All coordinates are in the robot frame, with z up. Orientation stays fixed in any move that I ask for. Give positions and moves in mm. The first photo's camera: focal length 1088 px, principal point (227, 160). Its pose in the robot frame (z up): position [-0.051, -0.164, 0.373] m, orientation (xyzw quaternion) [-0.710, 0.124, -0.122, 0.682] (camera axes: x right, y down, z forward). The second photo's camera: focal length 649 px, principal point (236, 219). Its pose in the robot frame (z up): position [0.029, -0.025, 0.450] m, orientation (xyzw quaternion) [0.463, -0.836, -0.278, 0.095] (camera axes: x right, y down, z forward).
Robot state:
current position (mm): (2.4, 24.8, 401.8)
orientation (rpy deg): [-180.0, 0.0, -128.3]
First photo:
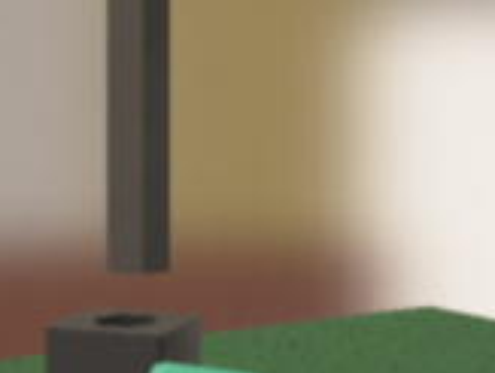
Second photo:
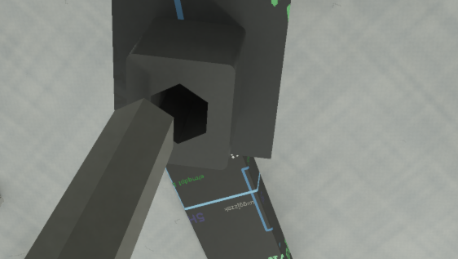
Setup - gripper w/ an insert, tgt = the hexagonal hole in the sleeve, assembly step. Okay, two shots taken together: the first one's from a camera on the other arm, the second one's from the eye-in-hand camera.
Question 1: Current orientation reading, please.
[-180.0, 0.0, -128.3]
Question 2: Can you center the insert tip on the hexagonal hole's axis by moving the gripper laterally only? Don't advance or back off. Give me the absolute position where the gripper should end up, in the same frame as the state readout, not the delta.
(-0.8, 21.1, 401.8)
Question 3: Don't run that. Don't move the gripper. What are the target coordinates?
(2.4, 24.8, 401.8)
